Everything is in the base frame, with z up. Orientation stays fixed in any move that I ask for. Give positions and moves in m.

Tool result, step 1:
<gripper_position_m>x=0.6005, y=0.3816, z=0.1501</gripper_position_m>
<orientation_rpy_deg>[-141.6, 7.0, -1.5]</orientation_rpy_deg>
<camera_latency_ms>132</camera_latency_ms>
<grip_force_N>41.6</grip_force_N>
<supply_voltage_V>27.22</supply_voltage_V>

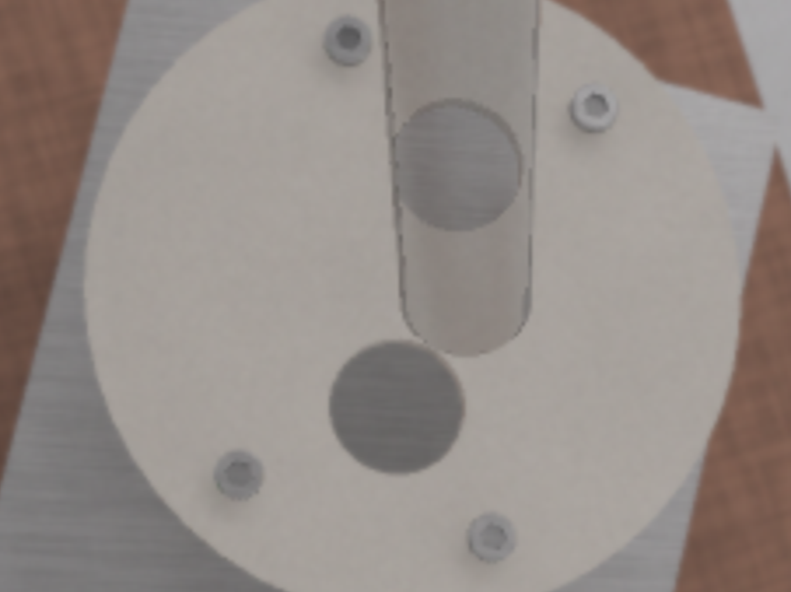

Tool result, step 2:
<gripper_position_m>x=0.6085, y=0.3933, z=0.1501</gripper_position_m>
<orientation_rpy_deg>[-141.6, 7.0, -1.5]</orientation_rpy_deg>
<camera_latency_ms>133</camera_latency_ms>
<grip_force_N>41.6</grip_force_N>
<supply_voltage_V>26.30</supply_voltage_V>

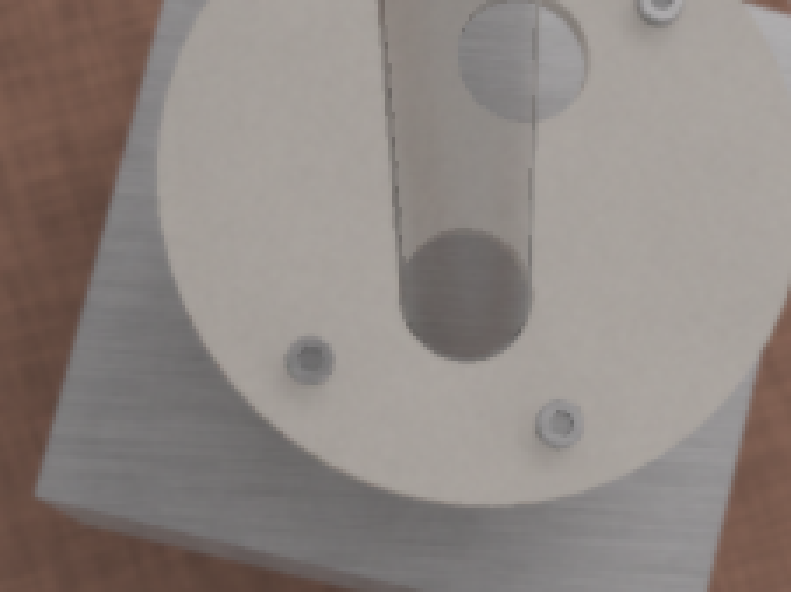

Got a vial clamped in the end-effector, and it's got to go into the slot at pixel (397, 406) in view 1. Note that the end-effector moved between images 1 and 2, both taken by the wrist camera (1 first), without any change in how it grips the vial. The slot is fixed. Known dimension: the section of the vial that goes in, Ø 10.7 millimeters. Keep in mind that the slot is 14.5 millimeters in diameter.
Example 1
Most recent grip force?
41.6 N
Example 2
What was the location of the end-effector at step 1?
x=0.6005, y=0.3816, z=0.1501
